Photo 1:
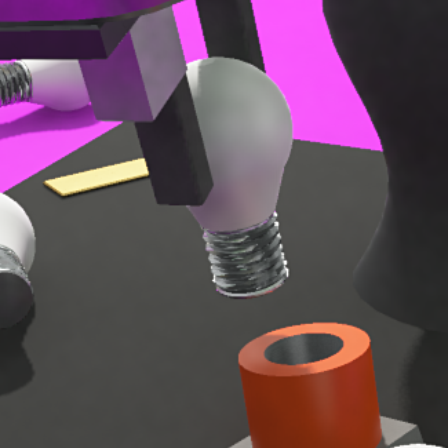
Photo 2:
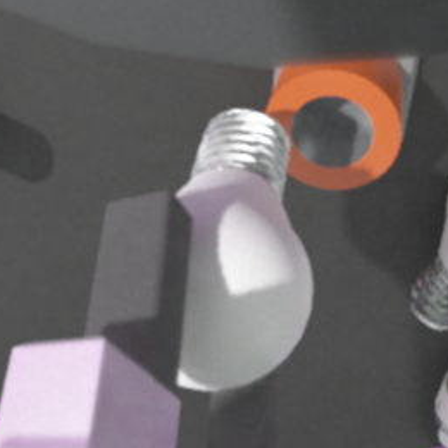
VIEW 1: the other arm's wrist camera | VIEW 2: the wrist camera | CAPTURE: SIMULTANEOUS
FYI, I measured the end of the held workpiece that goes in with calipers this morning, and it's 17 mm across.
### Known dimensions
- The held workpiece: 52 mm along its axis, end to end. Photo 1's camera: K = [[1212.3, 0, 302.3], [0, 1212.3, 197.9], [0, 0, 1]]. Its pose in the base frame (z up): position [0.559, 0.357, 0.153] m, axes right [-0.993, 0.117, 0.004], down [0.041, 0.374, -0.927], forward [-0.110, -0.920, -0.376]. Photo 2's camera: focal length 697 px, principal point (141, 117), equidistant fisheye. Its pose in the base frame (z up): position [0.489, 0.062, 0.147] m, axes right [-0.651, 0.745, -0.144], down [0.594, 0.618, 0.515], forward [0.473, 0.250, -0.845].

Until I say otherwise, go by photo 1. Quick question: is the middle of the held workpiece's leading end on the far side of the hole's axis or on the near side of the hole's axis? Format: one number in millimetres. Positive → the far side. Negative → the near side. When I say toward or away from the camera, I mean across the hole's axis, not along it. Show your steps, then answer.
Photo 1: leading end at (252, 281), hole at (303, 348)
Photo 2: leading end at (247, 141), hole at (332, 132)
Let g be the gap along the axis, d the offset away from photo 1's camera, and s the offset to the right in photo 1
s ≈ -9.0 mm
In photo 1 it looks 16.2 mm out along the axis: 0.93 g + 0.37 d + 0.01 s = 16.2
In photo 2 it looks 4.5 mm out along the axis: 0.52 g - 0.58 d - 0.63 s = 4.5
Solving: g = 12.3 mm, d = 13.1 mm
=> 13.1
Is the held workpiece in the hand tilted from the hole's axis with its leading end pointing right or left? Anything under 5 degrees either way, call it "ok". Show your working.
Leading end at (252, 281)
50 mm back along its center line: (206, 70)
If it were straight, that would be at (217, 61)
The difference has a component of 12.3 px left
At about 4.76 px/mm, that's 12.3 / 4.76 = 2.6 mm
Its back end leans asin(2.6 / 50) = 3° that way, so its leading end points right
=> ok
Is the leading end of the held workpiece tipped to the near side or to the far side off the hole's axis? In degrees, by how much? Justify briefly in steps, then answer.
If it were straight, the held workpiece would be seen about 72° from end-on
It's seen about 63° from end-on
Its back end leans 72 - 63 = 9° to the near side, so its leading end points to the far side
=> 9 degrees to the far side
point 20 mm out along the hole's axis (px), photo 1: (291, 260)
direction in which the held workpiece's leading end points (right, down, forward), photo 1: [0.17, 0.90, 0.39]
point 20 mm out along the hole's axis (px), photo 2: (321, 189)
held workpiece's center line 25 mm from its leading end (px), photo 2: (224, 237)
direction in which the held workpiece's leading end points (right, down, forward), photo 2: [0.26, -0.62, 0.75]
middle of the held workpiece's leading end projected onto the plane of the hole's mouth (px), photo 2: (258, 109)
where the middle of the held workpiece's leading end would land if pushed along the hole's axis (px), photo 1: (260, 333)
